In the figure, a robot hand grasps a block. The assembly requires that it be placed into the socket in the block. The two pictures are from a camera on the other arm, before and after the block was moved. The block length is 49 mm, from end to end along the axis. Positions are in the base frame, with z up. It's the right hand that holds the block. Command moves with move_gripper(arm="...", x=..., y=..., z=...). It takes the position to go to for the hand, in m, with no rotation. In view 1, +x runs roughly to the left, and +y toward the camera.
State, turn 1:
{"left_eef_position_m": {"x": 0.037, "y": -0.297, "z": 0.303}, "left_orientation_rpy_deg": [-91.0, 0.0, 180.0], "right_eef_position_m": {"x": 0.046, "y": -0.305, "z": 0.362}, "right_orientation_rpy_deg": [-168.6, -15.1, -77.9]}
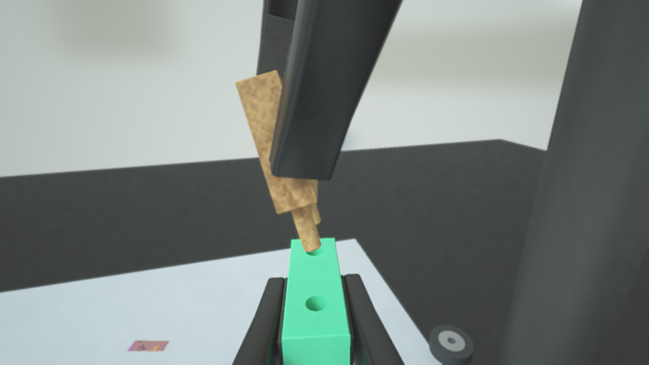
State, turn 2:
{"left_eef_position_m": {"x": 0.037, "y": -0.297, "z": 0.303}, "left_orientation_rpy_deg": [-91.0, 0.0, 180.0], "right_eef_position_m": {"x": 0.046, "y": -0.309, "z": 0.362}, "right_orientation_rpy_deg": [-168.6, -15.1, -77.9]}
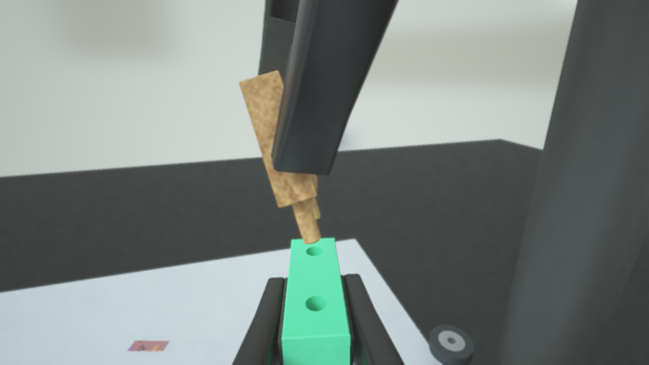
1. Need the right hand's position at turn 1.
{"x": 0.046, "y": -0.305, "z": 0.362}

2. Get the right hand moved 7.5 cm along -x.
move_gripper(arm="right", x=-0.029, y=-0.309, z=0.362)

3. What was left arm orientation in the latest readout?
[-91.0, 0.0, 180.0]
